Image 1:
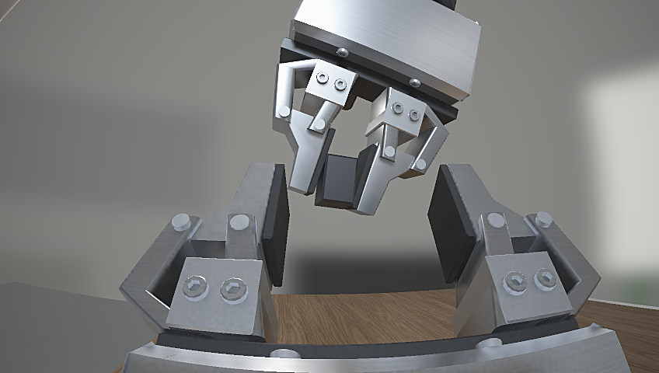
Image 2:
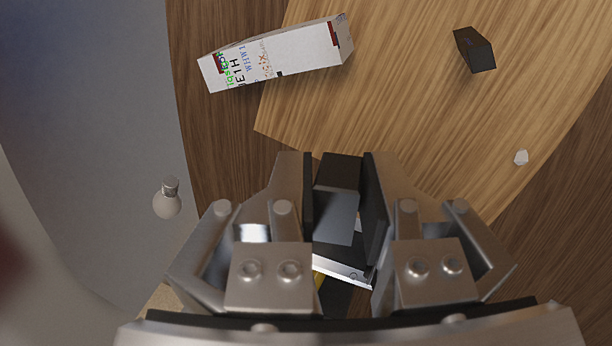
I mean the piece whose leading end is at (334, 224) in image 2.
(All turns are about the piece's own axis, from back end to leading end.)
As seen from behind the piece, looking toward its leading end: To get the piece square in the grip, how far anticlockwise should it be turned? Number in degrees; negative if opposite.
12
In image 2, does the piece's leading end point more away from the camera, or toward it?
away
